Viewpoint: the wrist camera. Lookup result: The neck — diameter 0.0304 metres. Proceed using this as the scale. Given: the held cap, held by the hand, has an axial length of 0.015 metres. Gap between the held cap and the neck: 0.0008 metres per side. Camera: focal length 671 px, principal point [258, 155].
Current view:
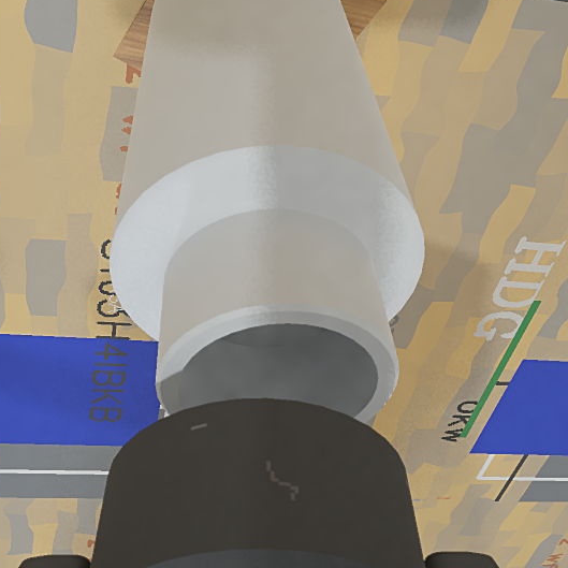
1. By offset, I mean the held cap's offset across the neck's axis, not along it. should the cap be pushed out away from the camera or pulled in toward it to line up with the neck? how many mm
pulled in toward the camera, 6.0 mm

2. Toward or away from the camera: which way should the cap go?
Toward the camera

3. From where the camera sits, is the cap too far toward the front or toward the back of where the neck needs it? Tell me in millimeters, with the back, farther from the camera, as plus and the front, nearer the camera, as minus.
+6.0 mm

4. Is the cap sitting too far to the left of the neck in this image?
Yes

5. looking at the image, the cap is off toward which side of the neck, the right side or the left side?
the left side

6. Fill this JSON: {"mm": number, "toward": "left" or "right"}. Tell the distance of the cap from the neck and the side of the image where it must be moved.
{"mm": 3.4, "toward": "right"}

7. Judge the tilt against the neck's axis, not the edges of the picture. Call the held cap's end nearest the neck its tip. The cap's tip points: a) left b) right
b

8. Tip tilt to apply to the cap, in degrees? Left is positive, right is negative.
+2.4°

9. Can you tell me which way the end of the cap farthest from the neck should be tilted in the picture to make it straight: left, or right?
Right

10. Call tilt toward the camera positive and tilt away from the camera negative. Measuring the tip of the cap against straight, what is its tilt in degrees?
-3.7°

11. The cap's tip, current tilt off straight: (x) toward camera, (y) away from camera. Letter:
y
